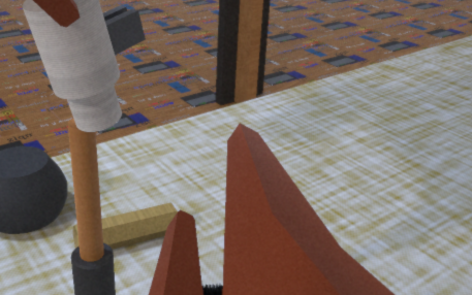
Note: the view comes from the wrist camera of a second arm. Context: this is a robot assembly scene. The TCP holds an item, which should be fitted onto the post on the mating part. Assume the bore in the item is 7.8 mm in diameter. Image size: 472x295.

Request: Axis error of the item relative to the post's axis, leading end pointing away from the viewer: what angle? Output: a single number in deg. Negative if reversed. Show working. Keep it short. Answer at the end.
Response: If it were straight, the item would be seen about 63° from end-on
It's seen about 60° from end-on
Its rear end leans 63 - 60 = 3° toward the viewer, so its leading end points away from the viewer
=> 3

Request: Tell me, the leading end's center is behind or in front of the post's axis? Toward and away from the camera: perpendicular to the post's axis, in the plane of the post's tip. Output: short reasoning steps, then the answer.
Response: Leading end at [99, 119], post at [81, 122]
Gap along the axis ≈ 1.9 mm
Pushed straight on, it lands at [99, 125]
Its miss has a component of 4.4 px toward the viewer
Scale that way ≈ 1.72 px/mm
Offset = 4.4 / 1.72 = 2.6 mm
=> in front

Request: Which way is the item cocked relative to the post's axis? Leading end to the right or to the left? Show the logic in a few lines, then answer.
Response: Leading end at [99, 119]
20 mm back along its center line: [77, 51]
If it were straight, that would be at [94, 47]
The difference has a component of 18.0 px to the left
At about 4.14 px/mm, that's 18.0 / 4.14 = 4.3 mm
Its rear end leans asin(4.3 / 20) = 12° that way, so its leading end points to the right
=> right
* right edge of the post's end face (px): [95, 121]
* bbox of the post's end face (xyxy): [67, 116, 94, 128]
